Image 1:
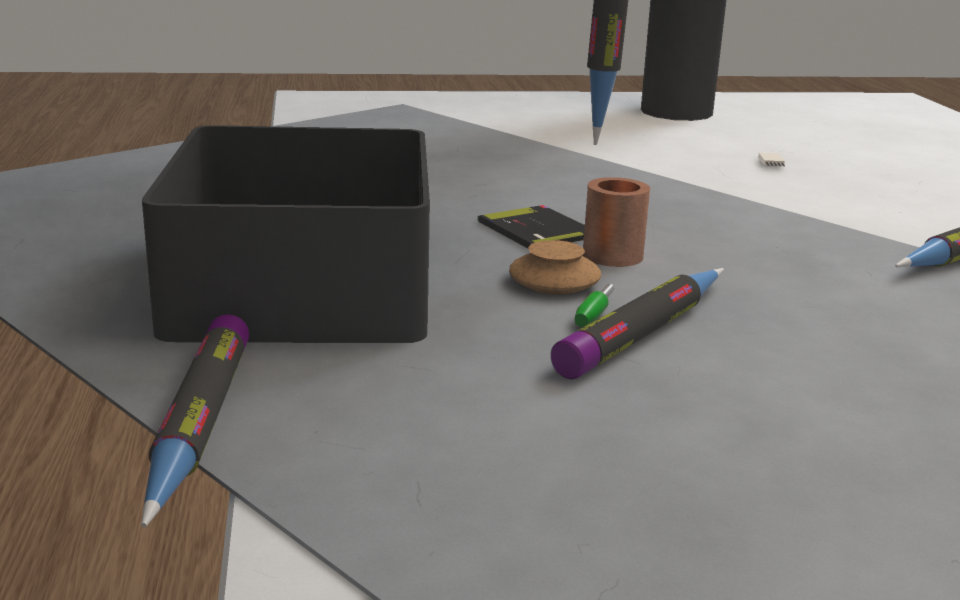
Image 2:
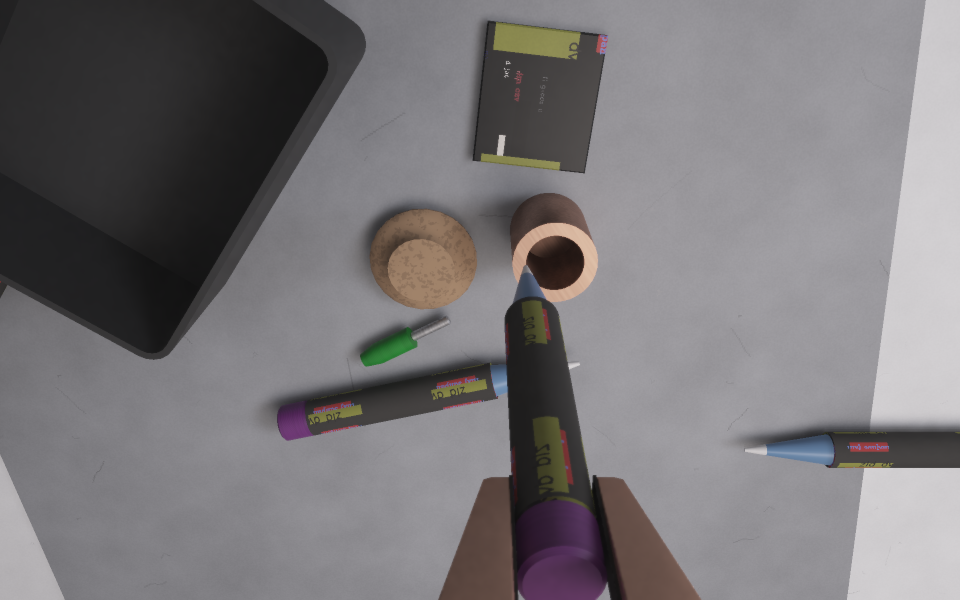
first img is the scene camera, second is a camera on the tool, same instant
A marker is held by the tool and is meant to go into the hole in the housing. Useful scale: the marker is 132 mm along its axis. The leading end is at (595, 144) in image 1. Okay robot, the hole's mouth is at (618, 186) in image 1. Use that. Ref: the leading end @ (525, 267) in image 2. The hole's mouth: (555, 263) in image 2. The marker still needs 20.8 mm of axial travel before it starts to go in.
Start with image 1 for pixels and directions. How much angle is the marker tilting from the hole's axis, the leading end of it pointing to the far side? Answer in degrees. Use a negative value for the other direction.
+1
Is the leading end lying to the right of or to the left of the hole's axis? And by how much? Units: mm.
Left, 13.0 mm
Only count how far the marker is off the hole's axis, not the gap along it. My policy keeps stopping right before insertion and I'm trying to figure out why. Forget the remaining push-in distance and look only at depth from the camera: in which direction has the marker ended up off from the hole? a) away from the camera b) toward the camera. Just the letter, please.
b
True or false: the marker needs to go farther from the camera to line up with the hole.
True
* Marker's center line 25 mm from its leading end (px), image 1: (600, 93)
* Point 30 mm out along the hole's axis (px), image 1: (624, 125)
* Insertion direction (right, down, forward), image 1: [-0.03, 0.92, 0.39]
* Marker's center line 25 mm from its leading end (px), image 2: (529, 301)
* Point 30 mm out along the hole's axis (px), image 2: (562, 297)
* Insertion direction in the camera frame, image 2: [0.00, -0.41, 0.91]
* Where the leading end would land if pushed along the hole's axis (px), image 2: (523, 245)
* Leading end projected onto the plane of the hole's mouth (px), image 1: (592, 186)
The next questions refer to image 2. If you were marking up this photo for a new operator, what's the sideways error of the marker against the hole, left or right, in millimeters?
Left, 10.2 mm
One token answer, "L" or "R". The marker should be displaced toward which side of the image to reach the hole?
R
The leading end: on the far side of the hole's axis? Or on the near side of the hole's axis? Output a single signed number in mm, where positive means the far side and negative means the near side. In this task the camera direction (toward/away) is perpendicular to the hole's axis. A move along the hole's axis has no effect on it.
-8.9
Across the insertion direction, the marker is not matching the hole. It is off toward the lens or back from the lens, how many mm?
Toward the lens, 8.9 mm.
